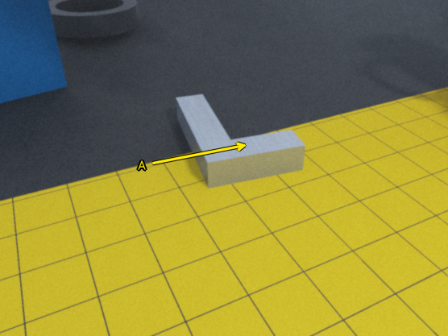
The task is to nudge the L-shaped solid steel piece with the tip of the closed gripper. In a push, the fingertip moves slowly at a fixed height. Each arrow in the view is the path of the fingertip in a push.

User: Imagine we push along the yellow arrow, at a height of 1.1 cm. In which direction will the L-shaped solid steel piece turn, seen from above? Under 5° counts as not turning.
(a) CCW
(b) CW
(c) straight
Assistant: a
